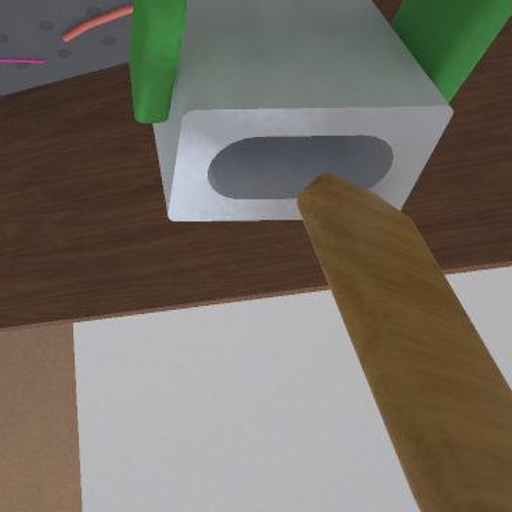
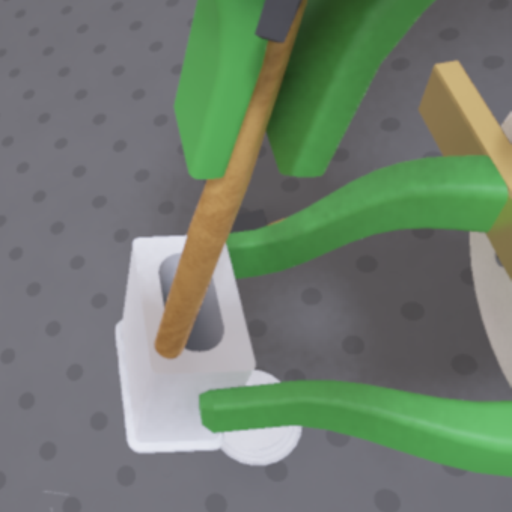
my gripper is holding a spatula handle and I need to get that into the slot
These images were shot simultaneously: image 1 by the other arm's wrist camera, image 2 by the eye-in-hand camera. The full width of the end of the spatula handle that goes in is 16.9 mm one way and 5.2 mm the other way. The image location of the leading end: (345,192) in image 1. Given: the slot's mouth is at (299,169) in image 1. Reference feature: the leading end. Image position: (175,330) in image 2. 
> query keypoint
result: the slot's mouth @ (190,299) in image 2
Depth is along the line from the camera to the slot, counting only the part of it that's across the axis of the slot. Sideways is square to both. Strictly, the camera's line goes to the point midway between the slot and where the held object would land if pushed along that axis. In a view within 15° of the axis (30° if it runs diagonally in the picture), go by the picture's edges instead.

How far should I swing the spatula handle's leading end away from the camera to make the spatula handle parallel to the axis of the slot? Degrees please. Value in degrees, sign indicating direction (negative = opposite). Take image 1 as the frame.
-2
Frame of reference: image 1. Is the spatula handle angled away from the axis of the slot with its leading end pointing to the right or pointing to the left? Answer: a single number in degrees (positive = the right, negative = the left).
-1
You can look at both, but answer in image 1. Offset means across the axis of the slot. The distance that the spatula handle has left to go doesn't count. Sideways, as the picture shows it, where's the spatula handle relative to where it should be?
Too far right
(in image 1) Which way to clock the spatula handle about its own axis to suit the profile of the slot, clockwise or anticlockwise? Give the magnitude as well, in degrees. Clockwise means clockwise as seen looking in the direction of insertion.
28° anticlockwise
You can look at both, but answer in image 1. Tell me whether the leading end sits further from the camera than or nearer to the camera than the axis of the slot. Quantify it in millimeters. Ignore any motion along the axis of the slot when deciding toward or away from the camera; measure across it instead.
6.7 mm further
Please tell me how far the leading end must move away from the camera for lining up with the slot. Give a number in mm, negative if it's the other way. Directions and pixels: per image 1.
-6.7
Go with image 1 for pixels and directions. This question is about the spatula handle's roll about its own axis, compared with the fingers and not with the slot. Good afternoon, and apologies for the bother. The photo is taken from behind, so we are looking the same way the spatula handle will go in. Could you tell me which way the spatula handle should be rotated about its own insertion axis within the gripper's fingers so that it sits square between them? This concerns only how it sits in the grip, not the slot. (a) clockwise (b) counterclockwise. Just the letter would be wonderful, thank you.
b
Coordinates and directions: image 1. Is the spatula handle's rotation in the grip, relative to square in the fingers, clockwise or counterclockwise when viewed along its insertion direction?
Clockwise
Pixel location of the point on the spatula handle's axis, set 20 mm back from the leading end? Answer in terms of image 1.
(411,326)
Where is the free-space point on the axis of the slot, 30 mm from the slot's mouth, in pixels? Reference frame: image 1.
(394,406)
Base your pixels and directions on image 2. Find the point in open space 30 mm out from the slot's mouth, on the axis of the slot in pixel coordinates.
(218,200)
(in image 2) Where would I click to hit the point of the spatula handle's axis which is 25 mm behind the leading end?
(202,252)
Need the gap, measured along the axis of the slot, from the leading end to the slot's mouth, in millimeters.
0.3
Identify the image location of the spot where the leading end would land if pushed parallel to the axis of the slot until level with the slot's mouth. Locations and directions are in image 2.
(175,331)
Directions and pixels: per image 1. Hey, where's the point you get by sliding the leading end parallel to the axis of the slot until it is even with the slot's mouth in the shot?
(344,190)
